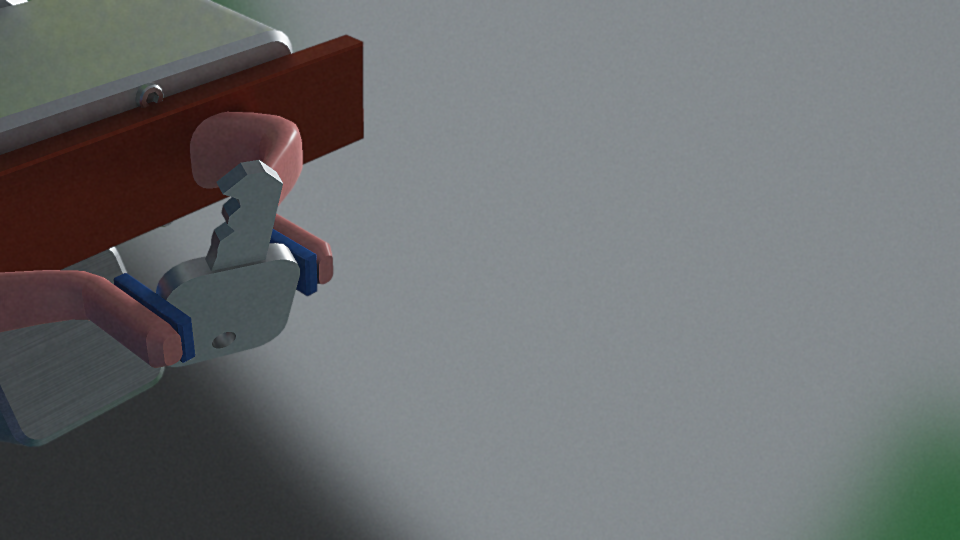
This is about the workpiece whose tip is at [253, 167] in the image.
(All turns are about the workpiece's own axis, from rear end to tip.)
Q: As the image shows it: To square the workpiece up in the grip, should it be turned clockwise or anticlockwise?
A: Anticlockwise

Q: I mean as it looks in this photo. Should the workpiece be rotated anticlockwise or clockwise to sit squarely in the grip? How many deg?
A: Anticlockwise, 16°

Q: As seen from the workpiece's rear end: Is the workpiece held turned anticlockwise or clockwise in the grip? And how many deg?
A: Anticlockwise, 16°
